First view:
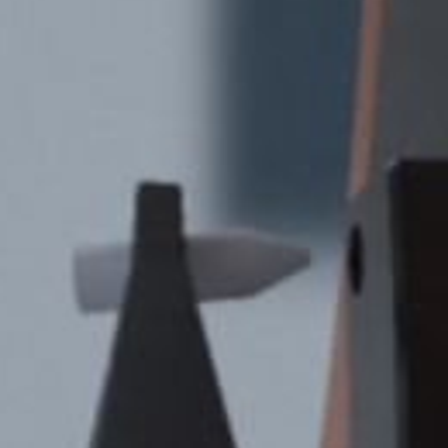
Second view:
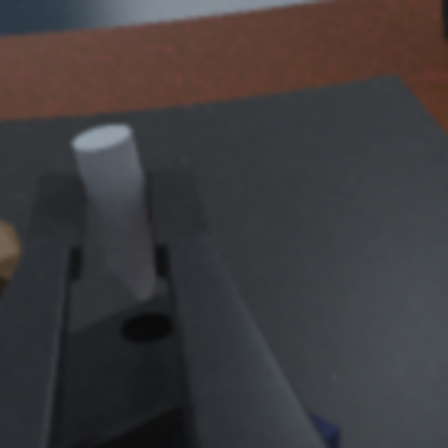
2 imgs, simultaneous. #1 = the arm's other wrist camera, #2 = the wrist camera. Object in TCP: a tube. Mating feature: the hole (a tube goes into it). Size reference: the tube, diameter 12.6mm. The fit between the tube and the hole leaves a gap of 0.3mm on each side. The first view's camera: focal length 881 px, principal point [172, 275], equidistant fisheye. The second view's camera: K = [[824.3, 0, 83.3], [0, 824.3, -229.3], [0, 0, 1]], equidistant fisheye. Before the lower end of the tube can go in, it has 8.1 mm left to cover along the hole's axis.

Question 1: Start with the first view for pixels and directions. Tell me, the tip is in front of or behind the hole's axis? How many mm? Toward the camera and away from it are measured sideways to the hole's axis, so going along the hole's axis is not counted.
Behind, 1.4 mm

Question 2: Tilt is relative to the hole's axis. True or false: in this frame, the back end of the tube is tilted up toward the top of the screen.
False

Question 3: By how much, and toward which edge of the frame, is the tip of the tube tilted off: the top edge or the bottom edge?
5° toward the top edge
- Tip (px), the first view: [310, 256]
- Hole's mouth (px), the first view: [355, 260]
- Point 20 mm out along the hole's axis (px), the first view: [245, 261]
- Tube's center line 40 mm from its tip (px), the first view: [89, 279]
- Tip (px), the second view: [144, 296]
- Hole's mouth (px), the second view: [148, 327]
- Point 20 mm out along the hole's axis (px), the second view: [139, 257]
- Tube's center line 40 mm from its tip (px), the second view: [103, 145]
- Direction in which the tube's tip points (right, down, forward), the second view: [0.23, 0.97, -0.08]
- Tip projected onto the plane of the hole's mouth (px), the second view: [148, 323]
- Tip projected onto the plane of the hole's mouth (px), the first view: [354, 256]
